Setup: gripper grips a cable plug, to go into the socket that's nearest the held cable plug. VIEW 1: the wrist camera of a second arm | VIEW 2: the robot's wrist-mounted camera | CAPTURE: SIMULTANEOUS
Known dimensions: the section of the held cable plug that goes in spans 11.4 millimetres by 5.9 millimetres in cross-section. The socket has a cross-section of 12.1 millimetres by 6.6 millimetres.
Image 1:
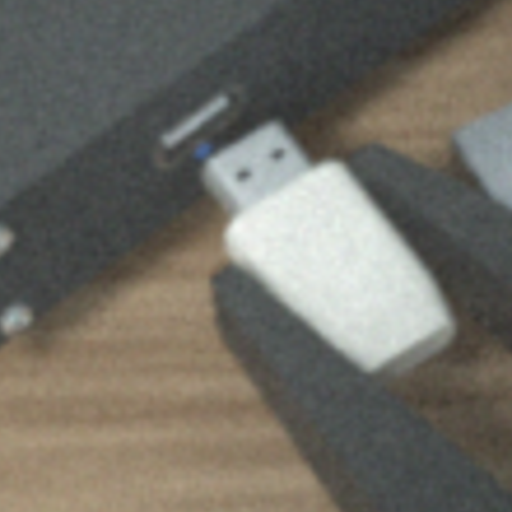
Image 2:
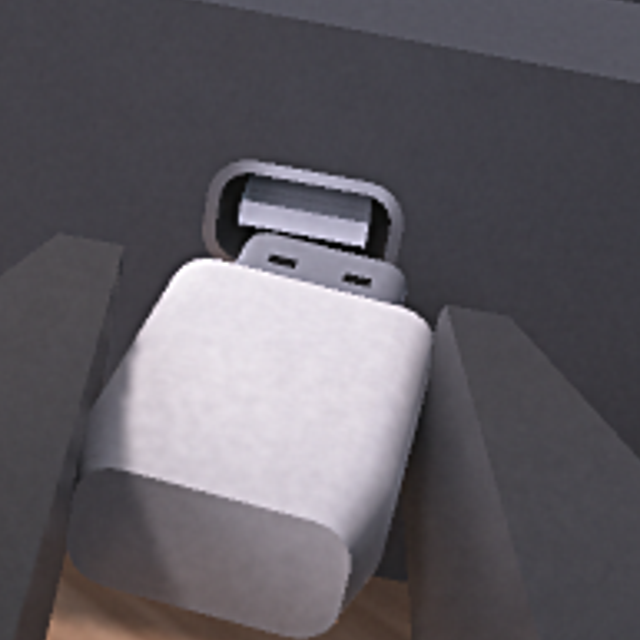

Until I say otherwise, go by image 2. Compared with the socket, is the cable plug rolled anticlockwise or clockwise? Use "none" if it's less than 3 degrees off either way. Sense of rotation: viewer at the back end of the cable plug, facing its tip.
none
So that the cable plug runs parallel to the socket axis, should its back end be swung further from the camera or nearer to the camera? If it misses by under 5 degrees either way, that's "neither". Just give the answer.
neither
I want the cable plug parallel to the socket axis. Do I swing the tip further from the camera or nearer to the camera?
Further
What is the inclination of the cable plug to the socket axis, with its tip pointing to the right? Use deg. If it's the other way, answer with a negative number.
5
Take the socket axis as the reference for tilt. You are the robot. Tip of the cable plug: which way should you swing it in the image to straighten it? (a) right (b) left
b
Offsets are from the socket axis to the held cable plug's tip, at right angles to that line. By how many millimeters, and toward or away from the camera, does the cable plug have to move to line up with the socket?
2 mm toward the camera.
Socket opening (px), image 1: (200, 126)
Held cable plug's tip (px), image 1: (241, 151)
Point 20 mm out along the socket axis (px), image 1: (306, 236)
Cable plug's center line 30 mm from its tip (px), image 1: (384, 335)
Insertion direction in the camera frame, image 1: [-0.67, -0.67, 0.32]
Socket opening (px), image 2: (302, 227)
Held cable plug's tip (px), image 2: (321, 285)
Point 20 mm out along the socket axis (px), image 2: (273, 349)
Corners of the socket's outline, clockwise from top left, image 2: (224, 167), (396, 199), (378, 286), (210, 254)
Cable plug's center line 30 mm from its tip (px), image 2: (223, 513)
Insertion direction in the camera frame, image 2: [0.10, -0.47, 0.88]
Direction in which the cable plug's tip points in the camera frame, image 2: [0.20, -0.47, 0.86]
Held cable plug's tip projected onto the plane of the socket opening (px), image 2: (327, 256)
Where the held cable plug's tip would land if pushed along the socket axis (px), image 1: (214, 123)
